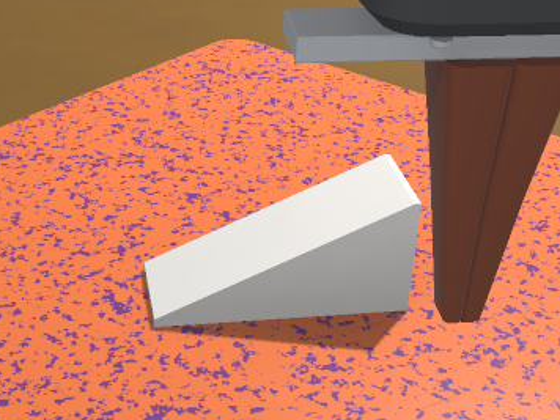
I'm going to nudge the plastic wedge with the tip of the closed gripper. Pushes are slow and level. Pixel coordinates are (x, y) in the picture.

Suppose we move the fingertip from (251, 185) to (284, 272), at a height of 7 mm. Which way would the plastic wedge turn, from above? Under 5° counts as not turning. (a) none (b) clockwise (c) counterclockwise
c

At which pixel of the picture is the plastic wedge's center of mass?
(309, 252)

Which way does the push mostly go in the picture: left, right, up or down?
down
